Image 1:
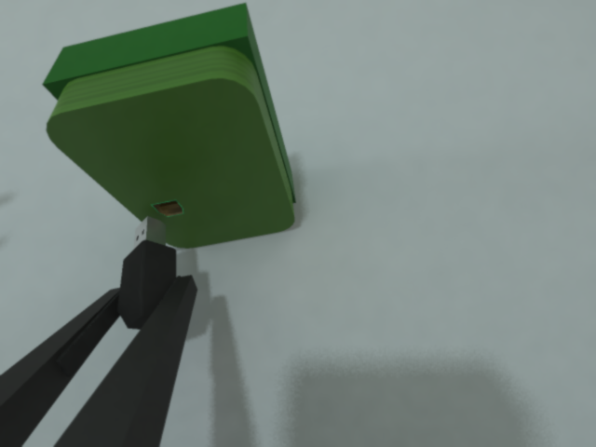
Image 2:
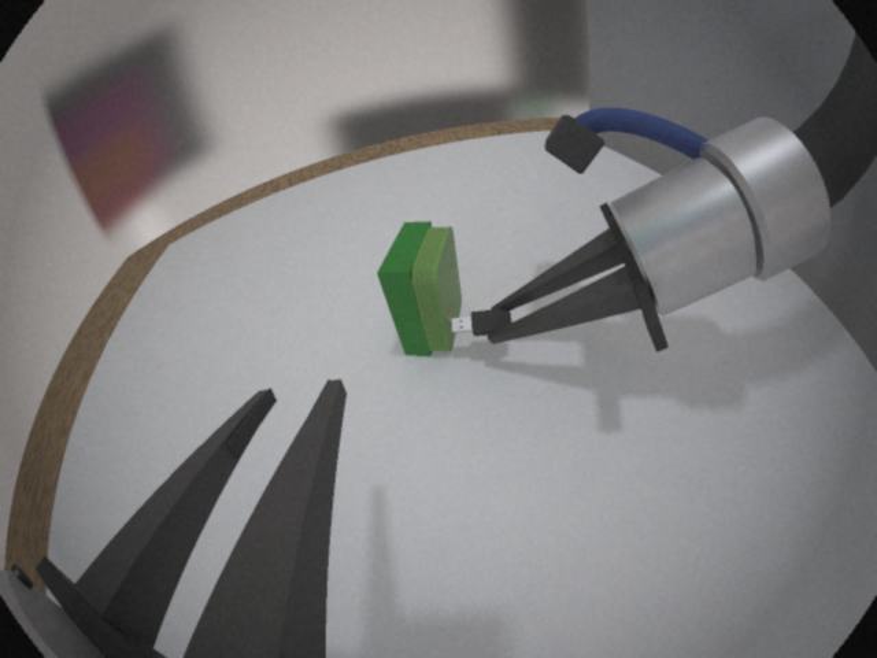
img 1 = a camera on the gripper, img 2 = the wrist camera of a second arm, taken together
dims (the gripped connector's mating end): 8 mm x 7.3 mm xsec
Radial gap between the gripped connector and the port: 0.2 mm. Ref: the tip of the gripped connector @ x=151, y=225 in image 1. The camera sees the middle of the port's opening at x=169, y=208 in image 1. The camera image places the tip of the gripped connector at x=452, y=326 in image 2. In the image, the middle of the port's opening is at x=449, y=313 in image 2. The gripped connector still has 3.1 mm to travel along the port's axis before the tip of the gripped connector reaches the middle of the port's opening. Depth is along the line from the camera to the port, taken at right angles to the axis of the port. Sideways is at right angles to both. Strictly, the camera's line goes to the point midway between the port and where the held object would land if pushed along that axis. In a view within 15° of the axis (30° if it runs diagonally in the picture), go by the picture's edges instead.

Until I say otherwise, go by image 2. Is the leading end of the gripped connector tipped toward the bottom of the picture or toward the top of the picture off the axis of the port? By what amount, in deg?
Down, 8.4°
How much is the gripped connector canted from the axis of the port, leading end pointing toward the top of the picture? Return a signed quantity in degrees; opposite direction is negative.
-8.4
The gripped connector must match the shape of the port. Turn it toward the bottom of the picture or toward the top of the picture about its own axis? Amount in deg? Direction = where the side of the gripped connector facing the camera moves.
Up, 31.2°
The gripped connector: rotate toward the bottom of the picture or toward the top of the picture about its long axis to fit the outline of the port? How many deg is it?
Up, 31.2°
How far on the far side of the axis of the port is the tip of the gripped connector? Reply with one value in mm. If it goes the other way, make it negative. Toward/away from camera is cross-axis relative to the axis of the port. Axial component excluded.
-3
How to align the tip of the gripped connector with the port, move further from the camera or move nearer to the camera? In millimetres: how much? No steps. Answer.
Further, 3 mm
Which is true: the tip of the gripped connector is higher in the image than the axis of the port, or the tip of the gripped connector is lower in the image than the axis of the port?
Lower
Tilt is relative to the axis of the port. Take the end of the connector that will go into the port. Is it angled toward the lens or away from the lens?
Toward the lens
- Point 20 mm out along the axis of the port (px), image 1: x=162, y=261
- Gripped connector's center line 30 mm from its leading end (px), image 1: x=147, y=305
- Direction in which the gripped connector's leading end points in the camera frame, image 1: [-0.24, -0.77, 0.59]
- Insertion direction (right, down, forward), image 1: [-0.11, -0.84, 0.54]
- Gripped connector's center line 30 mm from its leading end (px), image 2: x=502, y=321
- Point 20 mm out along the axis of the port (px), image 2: x=481, y=314
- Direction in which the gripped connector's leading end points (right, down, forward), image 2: [-0.98, 0.10, 0.19]
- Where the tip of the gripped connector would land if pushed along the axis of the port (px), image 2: x=447, y=326
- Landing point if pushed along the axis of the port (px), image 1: x=153, y=218
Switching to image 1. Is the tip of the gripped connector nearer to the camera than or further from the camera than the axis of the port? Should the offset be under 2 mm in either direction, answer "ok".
Further
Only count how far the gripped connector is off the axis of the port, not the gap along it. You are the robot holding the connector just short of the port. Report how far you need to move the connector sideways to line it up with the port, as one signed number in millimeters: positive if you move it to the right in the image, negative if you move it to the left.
+5 mm
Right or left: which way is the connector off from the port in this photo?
It's off to the left.
